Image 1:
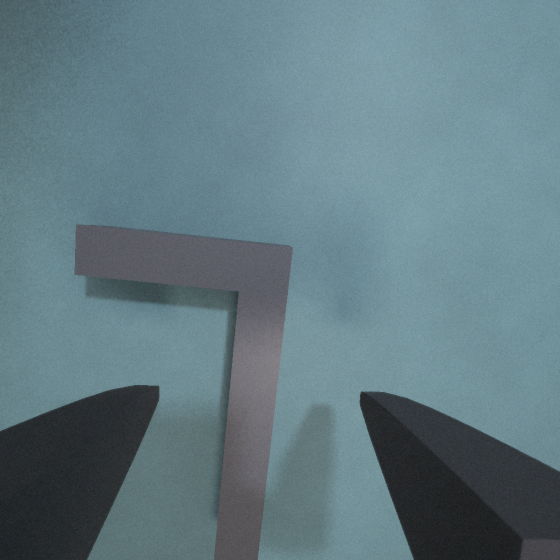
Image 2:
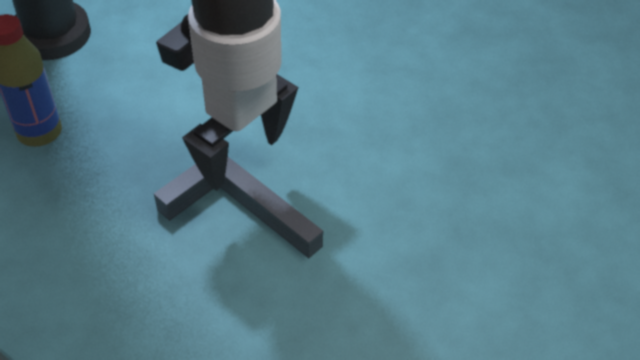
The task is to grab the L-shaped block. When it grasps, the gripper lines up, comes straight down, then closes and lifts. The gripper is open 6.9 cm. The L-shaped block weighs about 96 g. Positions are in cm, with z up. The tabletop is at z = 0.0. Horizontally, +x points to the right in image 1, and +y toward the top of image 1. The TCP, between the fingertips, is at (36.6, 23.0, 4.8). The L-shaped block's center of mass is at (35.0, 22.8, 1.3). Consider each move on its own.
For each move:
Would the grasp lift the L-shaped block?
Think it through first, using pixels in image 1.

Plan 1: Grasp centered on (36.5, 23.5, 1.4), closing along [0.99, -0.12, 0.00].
Open fingertips: (182, 339) and (338, 355)
Their height above the table: 1.4 cm
Way in: clear.
The fingers overlap it by 1.3 cm from their tips.
Width at the pads: 1.8 cm
Once gripped, the pads press on it head-on.
Weight: about 96 g
Center of mass: (228, 363), 1.5 cm horizontally from the middle of where it's gripped
The pads can hold that.
Answer: Yes.

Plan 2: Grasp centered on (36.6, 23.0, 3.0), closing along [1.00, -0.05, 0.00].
Open fingertips: (174, 370) and (347, 375)
Their height above the table: 3.0 cm
Way in: clear.
Between the pads: nothing. They close 0.3 cm short of it.
Answer: No.

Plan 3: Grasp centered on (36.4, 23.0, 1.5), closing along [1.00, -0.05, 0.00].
Open fingertips: (179, 357) and (337, 362)
Their height above the table: 1.5 cm
Way in: clear.
The fingers overlap it by 1.1 cm from their tips.
Width at the pads: 1.9 cm
Once gripped, the pads press on it head-on.
Weight: about 96 g
Center of mass: (228, 363), 1.3 cm horizontally from the middle of where it's gripped
The pads can hold that.
Answer: Yes.
